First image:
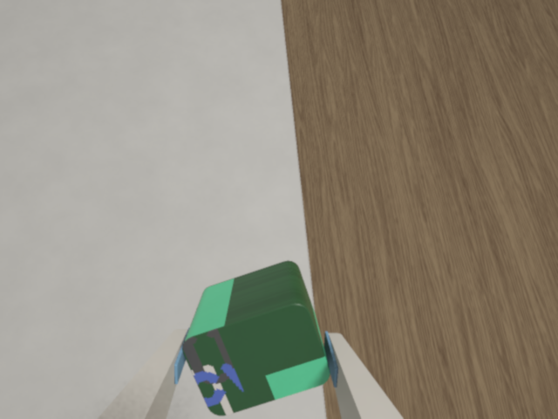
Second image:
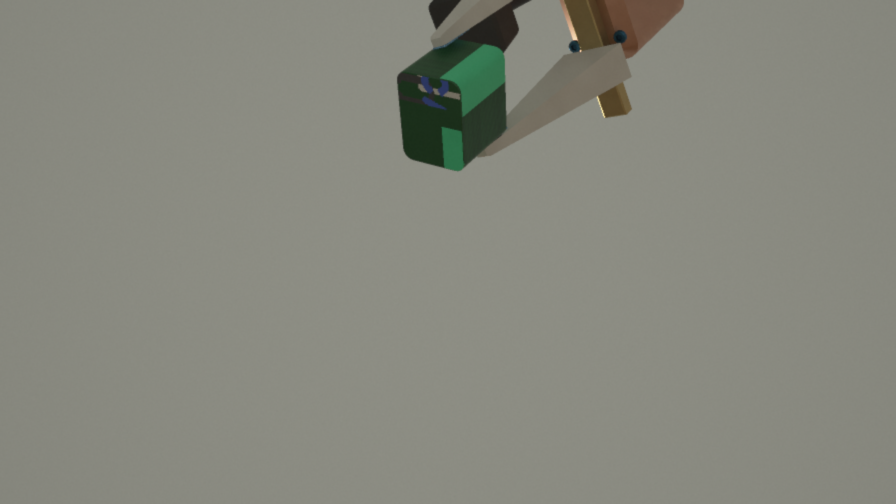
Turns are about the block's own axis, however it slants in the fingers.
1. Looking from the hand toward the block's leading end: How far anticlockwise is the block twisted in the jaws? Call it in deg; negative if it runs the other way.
22

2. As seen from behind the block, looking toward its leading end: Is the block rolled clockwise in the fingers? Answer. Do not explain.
No

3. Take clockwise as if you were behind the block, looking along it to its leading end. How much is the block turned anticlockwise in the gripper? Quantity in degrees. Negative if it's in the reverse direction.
22

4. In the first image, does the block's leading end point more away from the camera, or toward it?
Away
